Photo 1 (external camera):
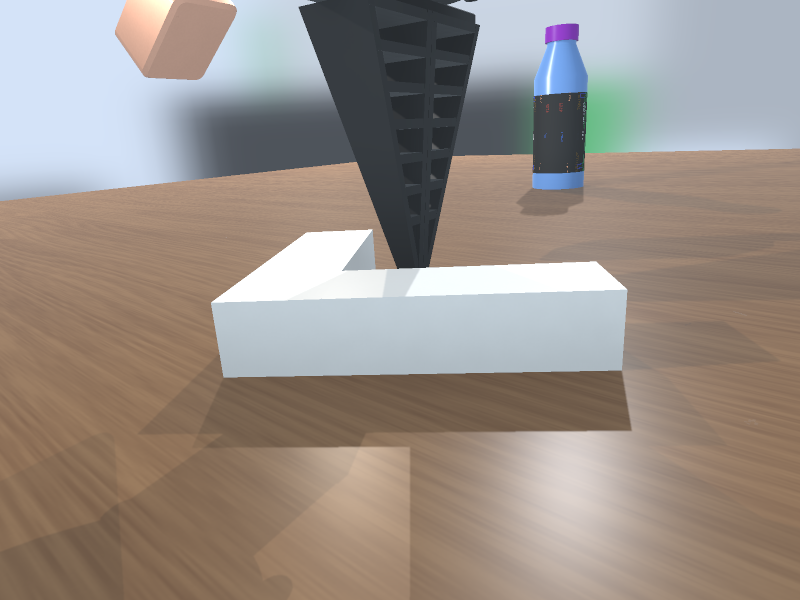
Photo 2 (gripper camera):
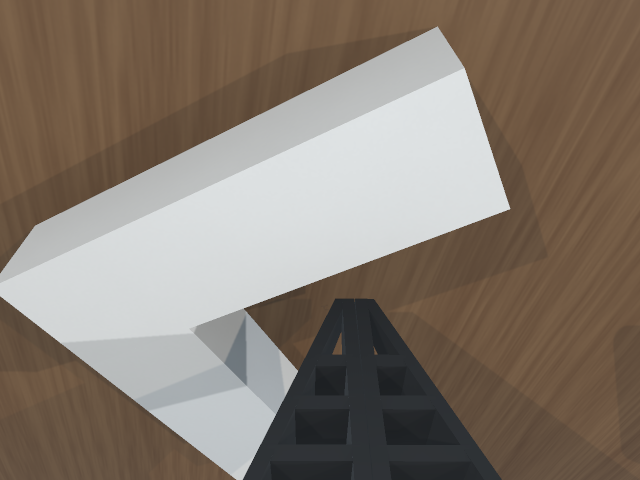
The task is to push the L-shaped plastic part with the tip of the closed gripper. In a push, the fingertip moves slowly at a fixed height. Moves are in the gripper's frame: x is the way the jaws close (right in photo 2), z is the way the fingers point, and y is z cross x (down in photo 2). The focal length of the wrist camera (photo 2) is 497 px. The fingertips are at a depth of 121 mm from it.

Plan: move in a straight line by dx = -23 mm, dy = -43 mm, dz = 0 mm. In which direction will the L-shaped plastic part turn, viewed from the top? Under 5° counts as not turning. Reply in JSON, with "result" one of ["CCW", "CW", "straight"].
{"result": "CCW"}

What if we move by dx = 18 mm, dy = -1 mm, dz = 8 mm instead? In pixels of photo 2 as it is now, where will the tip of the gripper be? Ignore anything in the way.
(423, 285)
